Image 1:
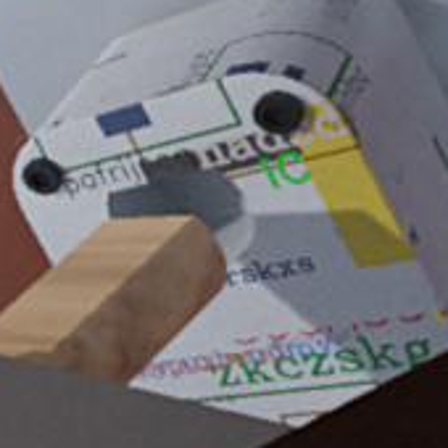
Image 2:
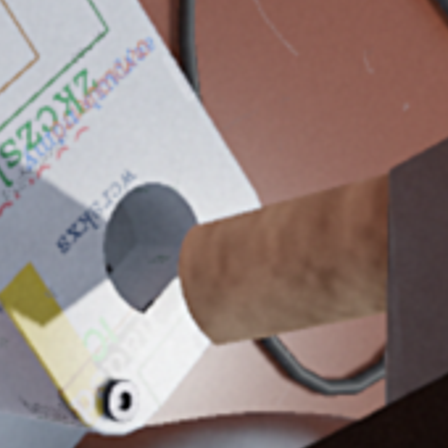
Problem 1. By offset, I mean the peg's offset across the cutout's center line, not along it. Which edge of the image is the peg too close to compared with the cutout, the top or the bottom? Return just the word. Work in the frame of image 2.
bottom
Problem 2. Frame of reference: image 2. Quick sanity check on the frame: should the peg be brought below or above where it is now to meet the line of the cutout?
Above
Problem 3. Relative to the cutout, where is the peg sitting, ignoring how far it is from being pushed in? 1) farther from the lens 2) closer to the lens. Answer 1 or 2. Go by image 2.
2
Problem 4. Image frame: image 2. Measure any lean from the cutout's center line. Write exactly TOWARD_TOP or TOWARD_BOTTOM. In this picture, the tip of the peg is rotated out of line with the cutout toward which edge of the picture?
TOWARD_BOTTOM
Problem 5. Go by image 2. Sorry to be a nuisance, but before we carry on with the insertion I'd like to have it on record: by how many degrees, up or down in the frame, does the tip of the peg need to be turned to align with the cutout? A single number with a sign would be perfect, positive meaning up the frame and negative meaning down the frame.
+12°
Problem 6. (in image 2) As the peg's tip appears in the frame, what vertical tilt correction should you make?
Tip tilted up
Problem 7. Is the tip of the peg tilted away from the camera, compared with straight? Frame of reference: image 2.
No
